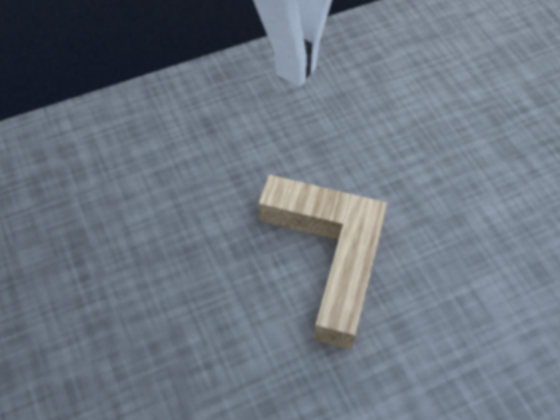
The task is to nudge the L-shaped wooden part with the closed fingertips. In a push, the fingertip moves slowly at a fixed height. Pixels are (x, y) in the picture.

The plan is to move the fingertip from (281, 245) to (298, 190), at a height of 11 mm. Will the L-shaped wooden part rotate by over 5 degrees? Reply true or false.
true
